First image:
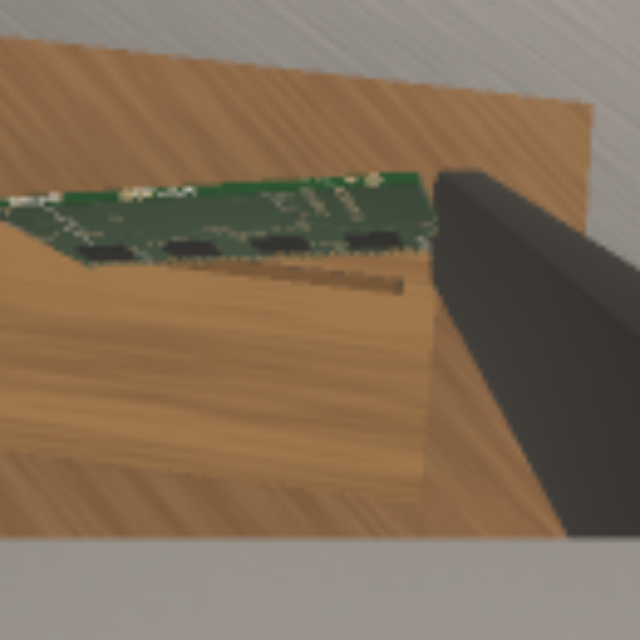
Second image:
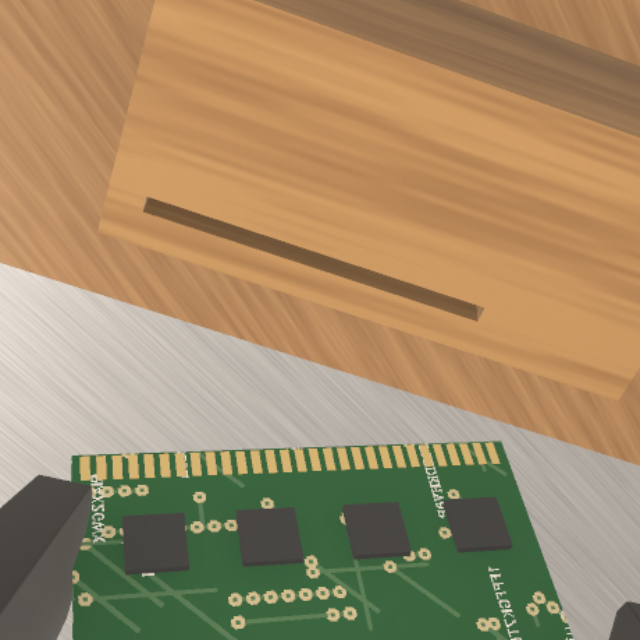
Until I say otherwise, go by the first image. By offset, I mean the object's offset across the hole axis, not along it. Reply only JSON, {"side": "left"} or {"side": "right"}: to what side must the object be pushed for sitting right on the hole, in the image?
{"side": "right"}
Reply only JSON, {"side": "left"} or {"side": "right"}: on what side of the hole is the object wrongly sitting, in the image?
{"side": "left"}
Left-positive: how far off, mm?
2 mm
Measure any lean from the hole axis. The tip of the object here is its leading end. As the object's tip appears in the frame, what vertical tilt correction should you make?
Tip tilted up
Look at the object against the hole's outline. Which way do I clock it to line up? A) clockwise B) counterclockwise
A
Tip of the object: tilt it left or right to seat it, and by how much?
Left by 18°
